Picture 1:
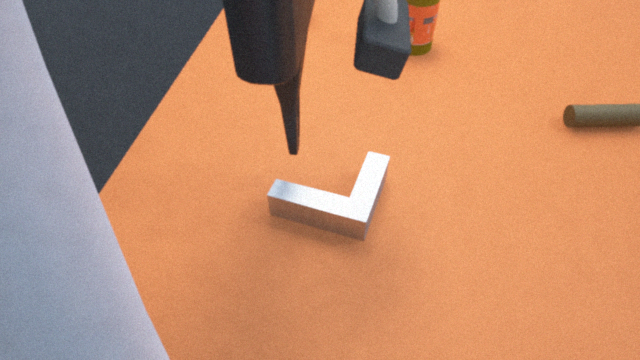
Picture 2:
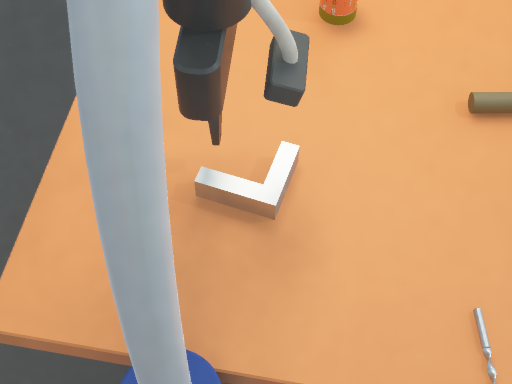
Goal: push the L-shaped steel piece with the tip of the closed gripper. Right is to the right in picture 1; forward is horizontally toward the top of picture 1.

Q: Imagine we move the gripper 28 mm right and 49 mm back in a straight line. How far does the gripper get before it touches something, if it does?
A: All the way
